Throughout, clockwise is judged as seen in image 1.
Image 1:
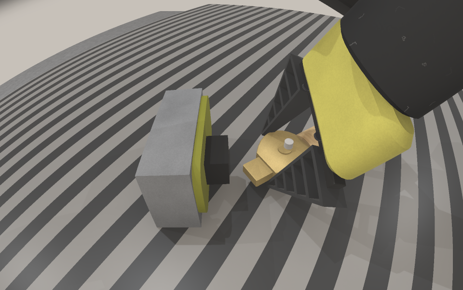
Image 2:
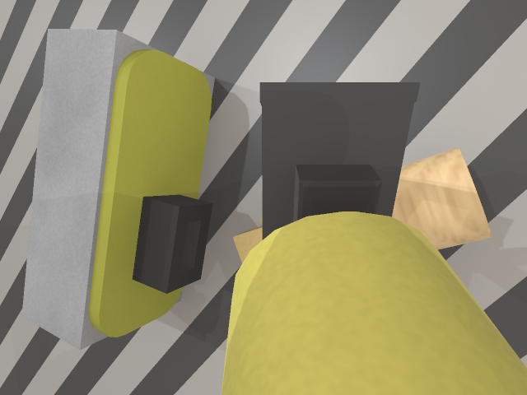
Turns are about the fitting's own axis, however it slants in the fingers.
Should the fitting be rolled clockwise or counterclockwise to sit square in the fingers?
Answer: Clockwise
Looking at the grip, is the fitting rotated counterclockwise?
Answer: Yes
